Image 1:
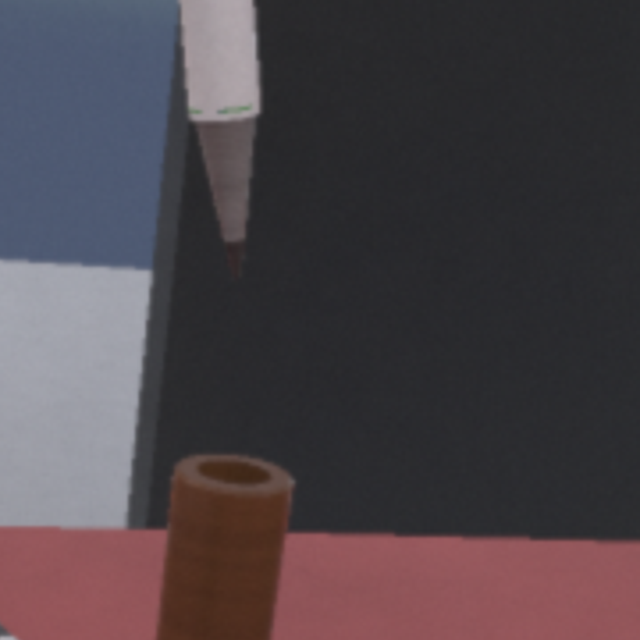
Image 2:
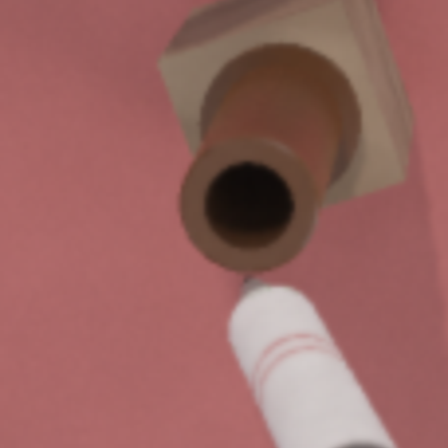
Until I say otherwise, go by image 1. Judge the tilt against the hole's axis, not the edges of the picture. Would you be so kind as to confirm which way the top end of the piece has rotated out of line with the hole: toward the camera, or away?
Toward
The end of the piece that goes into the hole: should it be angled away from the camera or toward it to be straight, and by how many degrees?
Toward the camera, 4°
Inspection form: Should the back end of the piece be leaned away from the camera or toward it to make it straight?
The back end should be leaned 4° away from the camera.
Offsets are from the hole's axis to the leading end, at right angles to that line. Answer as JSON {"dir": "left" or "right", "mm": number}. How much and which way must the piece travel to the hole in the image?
{"dir": "right", "mm": 2.2}
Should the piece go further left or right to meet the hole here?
right
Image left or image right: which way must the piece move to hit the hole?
Image right
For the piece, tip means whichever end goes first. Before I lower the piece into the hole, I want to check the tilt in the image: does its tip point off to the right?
Yes
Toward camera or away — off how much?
1.2 mm away from the camera.
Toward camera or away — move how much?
1.2 mm toward the camera.
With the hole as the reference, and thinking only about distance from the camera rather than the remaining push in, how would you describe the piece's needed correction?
Closer to the camera
